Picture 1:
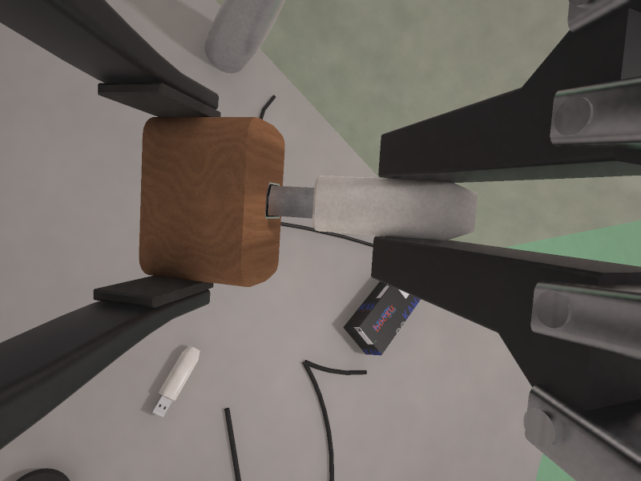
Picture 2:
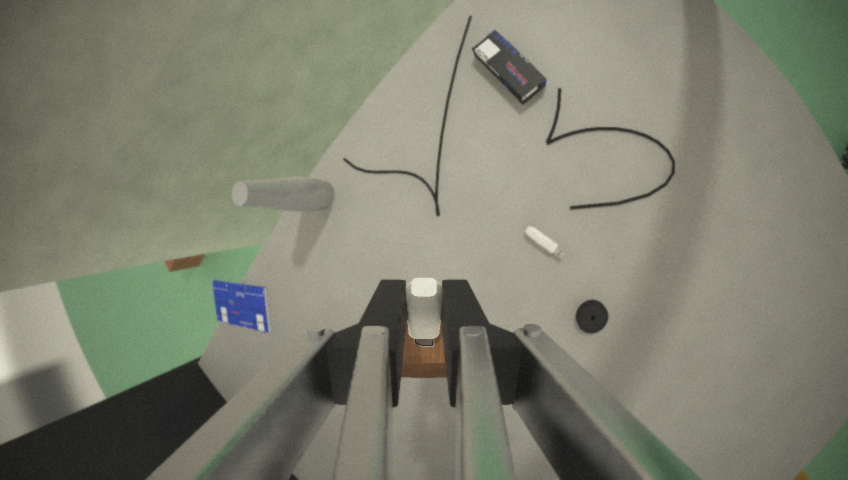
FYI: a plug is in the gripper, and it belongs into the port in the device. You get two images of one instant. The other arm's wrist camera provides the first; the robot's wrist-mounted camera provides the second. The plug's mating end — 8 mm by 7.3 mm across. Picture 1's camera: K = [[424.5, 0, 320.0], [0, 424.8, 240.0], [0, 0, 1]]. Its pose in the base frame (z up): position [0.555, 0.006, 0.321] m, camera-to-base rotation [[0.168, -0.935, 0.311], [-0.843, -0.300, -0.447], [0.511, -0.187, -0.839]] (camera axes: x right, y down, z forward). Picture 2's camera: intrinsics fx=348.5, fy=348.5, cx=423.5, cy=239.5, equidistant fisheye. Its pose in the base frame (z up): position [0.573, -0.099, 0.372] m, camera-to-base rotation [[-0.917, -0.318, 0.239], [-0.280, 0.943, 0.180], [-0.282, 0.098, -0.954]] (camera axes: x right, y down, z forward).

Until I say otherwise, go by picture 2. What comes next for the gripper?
It's lined up and straight, so slide it straight in.
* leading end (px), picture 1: [274, 200]
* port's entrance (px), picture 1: [273, 200]
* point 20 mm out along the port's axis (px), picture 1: [350, 205]
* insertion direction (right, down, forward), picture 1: [-0.96, -0.08, 0.27]
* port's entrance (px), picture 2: [423, 337]
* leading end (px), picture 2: [423, 337]
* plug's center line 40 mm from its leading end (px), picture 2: [423, 297]
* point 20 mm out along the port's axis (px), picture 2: [423, 320]
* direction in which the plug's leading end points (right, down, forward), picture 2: [0.00, 0.60, 0.80]
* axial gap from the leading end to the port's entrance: 0.2 mm
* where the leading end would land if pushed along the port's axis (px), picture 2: [423, 337]
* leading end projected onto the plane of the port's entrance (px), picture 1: [273, 200]
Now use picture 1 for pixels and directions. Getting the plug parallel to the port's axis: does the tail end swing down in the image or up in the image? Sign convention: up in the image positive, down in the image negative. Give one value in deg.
0
